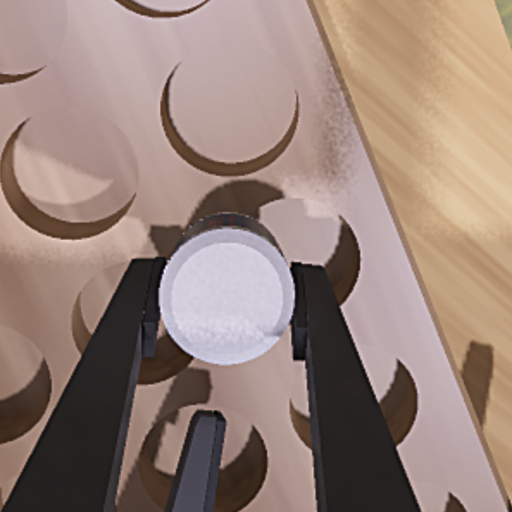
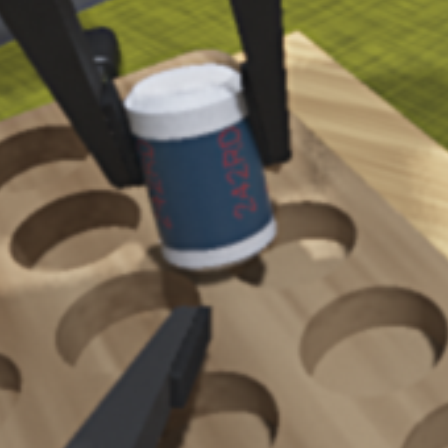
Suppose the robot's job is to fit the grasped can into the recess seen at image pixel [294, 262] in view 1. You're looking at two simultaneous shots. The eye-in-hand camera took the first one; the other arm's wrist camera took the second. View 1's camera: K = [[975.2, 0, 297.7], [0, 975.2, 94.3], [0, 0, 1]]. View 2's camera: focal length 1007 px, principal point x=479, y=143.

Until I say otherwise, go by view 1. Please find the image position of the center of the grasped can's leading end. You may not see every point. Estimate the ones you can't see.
x=227, y=267
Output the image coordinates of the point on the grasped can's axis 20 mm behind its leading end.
x=227, y=284
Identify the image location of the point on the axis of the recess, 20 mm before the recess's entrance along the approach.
x=299, y=303
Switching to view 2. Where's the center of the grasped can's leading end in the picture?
x=221, y=248
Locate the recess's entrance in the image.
x=290, y=242
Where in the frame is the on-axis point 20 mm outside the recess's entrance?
x=271, y=160
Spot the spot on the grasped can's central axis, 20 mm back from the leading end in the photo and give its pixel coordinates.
x=200, y=153
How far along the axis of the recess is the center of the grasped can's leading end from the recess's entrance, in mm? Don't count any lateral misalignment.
2.1 mm
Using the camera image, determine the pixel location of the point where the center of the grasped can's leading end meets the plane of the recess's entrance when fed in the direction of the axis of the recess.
x=224, y=256
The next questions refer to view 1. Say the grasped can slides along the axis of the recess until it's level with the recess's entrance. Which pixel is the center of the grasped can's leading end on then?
x=227, y=263
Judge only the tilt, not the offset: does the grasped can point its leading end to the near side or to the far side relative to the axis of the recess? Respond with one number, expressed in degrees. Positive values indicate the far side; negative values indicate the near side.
13
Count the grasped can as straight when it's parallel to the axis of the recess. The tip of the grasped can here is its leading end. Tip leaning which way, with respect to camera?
Away from the camera.
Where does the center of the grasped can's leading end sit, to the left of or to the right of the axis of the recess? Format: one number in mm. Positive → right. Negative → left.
-13.0
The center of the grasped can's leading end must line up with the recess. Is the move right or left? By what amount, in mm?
13.0 mm right
